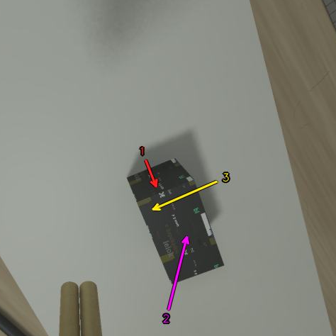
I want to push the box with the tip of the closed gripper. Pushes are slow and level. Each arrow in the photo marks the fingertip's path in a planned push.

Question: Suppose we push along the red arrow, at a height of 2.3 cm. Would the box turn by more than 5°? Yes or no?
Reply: No
